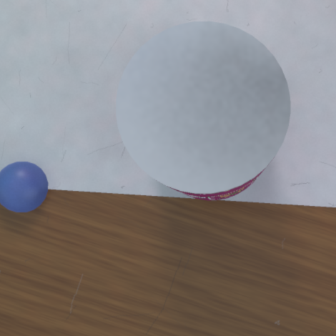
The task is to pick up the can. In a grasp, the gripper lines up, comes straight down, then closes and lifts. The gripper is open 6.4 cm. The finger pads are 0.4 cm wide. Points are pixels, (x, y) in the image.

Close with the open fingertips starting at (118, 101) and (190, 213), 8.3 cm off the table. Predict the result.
It slips out as the fingers close.
